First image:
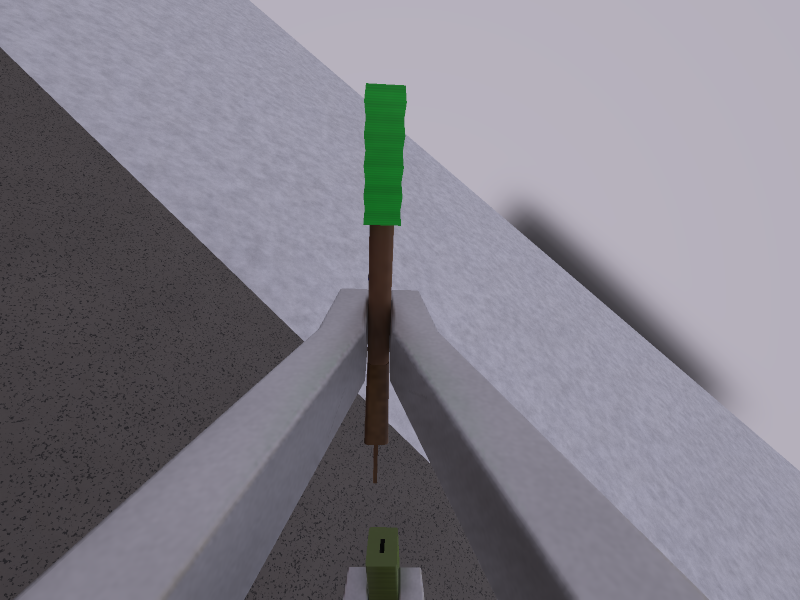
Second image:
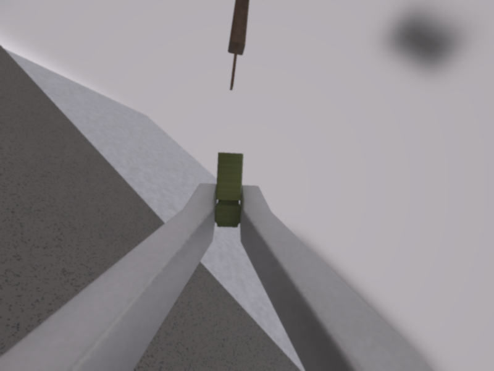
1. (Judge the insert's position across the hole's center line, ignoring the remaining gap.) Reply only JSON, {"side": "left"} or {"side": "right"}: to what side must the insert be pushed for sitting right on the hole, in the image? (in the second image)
{"side": "right"}
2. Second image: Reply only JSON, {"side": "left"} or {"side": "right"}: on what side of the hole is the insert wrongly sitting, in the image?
{"side": "left"}
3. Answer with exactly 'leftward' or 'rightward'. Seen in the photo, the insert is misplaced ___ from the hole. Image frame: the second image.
leftward
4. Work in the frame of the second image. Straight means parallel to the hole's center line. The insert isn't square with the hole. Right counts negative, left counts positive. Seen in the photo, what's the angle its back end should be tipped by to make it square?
4.2°
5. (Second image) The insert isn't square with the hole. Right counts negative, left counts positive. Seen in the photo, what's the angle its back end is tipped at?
-4.2°
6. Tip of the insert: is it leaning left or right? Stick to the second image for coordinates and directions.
Left.
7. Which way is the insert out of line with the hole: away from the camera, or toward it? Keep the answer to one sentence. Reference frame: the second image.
It is out of line away from the camera.
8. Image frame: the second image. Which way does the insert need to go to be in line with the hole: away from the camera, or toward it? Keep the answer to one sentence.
It needs to go toward the camera.
